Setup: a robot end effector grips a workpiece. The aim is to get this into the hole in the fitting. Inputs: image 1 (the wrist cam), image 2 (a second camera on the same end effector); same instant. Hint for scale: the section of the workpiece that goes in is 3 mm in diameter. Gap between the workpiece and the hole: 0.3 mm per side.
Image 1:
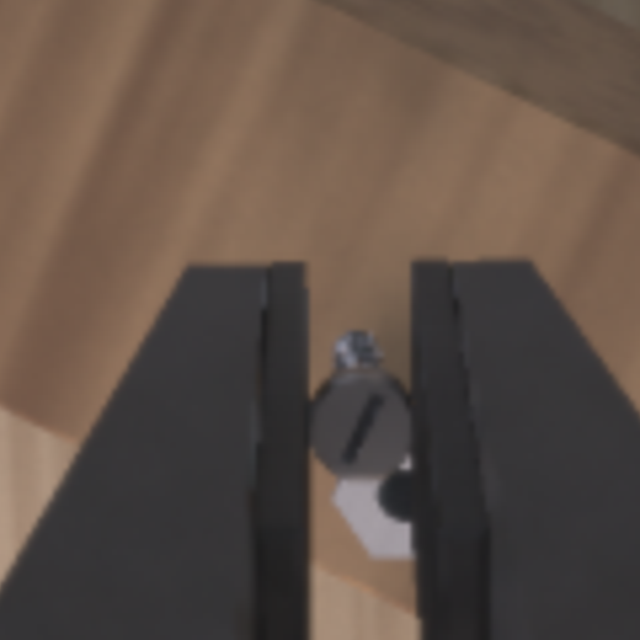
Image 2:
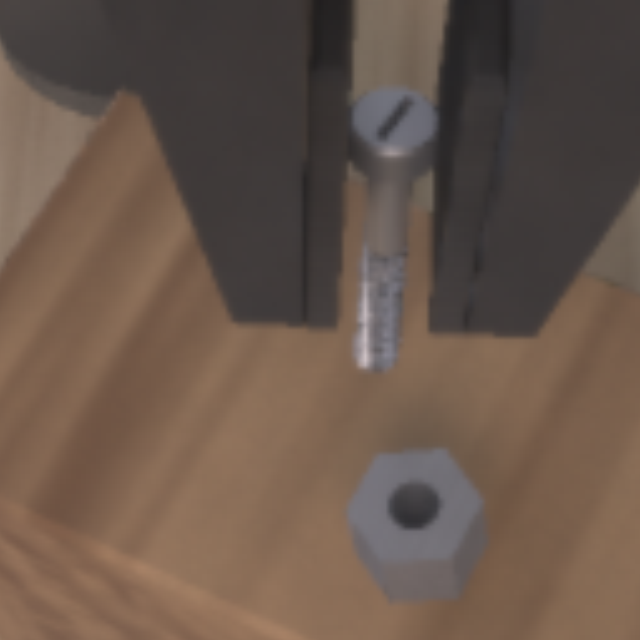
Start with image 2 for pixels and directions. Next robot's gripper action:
Swing the workpiece's rear end 9° left and 7° closer to the camera, pivoting on its tip. Shift the workpiece 0.06 cm right and 1.03 cm closer to the camera. Then guide it straight in.

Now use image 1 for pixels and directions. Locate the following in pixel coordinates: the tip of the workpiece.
(356, 353)

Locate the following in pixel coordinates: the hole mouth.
(404, 495)

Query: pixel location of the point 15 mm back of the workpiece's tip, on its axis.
(359, 397)

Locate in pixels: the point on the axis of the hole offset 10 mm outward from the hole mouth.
(387, 557)

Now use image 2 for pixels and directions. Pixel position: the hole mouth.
(414, 505)

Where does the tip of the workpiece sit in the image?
(376, 355)

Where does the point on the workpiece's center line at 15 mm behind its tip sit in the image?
(387, 213)

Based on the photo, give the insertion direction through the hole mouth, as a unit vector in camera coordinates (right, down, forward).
[0.08, 0.49, 0.87]

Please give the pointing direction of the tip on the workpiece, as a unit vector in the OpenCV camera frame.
[-0.05, 0.61, 0.79]

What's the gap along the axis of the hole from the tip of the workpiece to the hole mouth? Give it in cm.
0.27 cm

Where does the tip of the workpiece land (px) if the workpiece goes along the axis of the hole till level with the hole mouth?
(380, 374)

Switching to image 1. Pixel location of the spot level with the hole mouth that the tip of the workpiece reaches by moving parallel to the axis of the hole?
(361, 340)
